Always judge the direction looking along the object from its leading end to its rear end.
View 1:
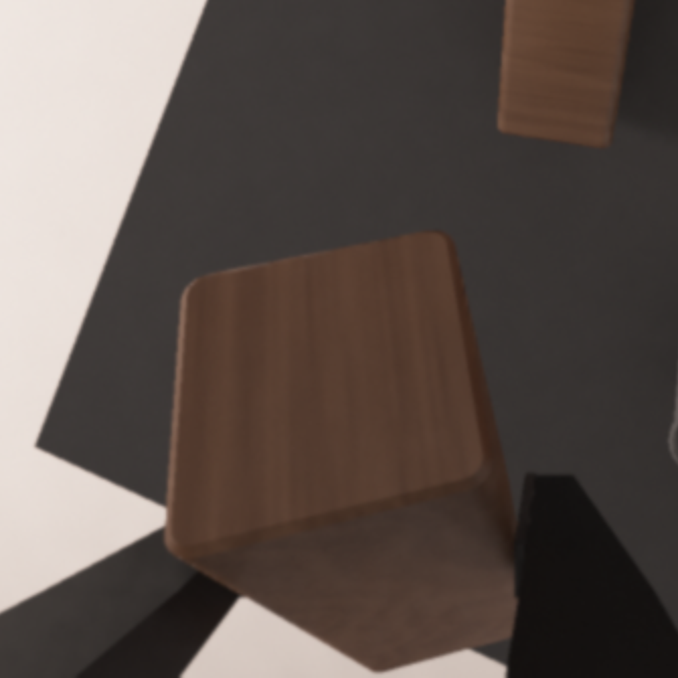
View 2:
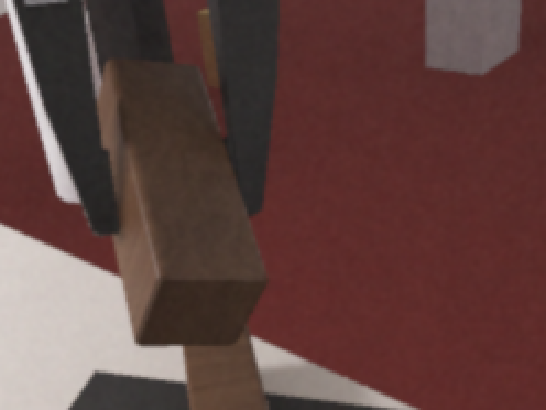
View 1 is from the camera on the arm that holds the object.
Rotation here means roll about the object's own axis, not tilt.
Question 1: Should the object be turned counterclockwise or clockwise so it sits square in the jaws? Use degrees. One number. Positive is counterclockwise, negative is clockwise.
14
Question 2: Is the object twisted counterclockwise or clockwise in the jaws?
clockwise
